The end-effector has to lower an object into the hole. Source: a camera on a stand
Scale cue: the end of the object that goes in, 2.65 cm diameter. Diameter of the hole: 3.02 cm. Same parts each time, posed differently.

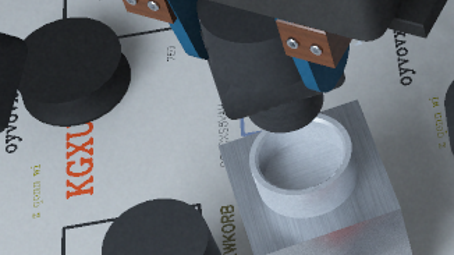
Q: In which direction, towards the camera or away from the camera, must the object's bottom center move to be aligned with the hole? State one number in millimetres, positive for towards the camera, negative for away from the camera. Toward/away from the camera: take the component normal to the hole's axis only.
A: +3
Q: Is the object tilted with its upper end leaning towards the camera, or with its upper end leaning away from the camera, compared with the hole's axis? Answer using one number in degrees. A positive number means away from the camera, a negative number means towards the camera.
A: +2.3
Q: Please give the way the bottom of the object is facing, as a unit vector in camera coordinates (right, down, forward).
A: [0.06, 0.62, 0.78]

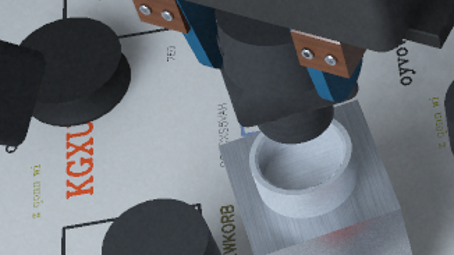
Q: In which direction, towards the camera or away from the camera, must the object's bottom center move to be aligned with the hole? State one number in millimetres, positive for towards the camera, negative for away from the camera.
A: -2
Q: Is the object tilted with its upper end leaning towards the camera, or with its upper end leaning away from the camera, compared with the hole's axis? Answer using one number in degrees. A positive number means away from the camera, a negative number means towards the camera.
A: +5.0
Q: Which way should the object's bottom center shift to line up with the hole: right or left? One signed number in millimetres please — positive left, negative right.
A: +2
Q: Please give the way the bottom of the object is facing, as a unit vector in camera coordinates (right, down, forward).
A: [0.02, 0.67, 0.75]

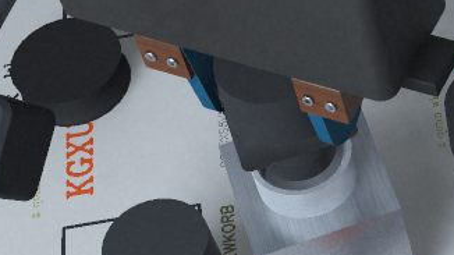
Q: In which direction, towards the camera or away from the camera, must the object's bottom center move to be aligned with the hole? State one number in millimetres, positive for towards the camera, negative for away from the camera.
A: 0
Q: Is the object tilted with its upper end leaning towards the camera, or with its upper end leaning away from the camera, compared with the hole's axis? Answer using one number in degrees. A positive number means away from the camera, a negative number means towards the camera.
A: 0.0
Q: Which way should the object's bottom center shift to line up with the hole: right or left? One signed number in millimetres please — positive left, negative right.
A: 0
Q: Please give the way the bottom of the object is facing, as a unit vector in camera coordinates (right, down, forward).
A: [0.07, 0.58, 0.81]

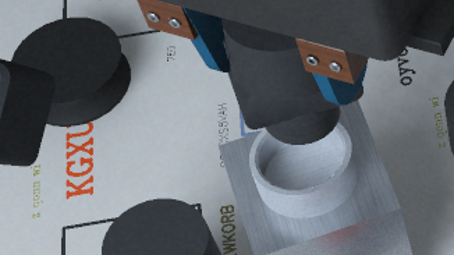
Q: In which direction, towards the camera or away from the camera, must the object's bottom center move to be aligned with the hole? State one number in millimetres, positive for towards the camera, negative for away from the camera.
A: +4
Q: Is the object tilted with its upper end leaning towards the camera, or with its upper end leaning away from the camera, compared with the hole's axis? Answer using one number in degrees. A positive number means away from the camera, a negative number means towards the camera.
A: +4.2
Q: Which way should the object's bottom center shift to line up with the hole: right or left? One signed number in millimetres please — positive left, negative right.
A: +4
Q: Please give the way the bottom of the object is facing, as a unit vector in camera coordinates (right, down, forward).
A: [0.03, 0.65, 0.76]
